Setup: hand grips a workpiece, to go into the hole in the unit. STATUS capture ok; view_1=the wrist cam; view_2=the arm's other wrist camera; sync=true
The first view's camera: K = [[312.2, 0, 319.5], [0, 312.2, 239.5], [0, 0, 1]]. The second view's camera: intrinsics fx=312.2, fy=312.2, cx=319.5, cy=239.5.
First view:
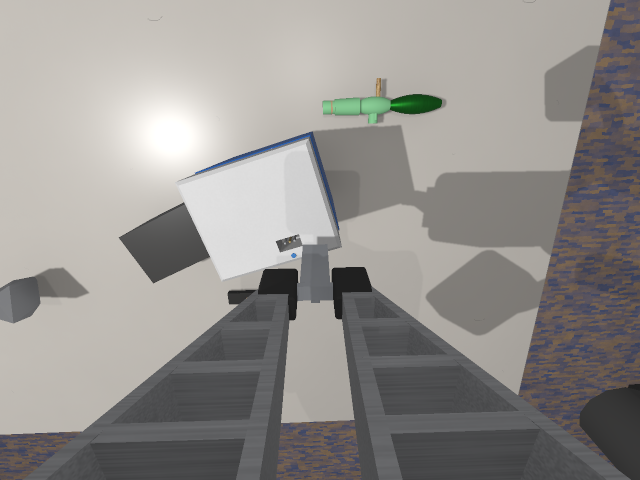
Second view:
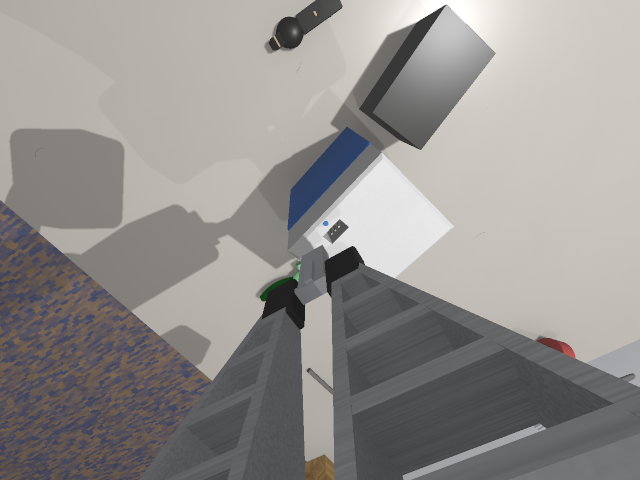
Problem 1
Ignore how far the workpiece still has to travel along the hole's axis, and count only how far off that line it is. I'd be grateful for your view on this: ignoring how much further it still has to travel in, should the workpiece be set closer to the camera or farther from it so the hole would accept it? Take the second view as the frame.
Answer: closer
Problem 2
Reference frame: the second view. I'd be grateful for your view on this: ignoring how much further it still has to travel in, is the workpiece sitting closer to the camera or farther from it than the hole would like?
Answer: farther
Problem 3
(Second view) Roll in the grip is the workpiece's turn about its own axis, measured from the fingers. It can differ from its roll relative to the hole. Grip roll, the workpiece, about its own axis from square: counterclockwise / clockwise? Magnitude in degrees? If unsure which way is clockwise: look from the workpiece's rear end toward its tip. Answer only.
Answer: 0.1 deg counterclockwise
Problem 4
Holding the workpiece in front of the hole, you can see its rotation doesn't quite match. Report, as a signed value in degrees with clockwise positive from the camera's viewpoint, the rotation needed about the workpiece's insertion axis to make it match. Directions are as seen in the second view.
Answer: -16.6 degrees
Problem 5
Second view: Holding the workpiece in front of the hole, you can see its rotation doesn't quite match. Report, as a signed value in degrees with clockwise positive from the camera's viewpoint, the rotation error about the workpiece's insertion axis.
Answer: +16.6 degrees
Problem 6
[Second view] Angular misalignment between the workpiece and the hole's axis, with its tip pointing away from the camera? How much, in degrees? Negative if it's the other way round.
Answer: +5.9
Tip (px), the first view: (315, 249)
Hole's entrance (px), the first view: (289, 243)
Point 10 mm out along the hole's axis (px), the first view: (287, 253)
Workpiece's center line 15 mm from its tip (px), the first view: (315, 271)
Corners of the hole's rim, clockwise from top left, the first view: (275, 241), (298, 234), (302, 245), (280, 252)
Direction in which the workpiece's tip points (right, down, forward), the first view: [-0.01, -0.45, 0.89]
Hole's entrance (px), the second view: (335, 231)
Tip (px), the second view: (315, 255)
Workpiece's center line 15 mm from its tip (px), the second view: (314, 272)
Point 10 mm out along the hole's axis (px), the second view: (338, 242)
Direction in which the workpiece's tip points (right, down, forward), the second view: [0.00, -0.34, 0.94]
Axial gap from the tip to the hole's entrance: 8.0 mm
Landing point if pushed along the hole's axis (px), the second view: (314, 245)
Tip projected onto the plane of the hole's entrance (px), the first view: (315, 241)
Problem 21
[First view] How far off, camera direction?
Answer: 2.0 mm too close to the camera.
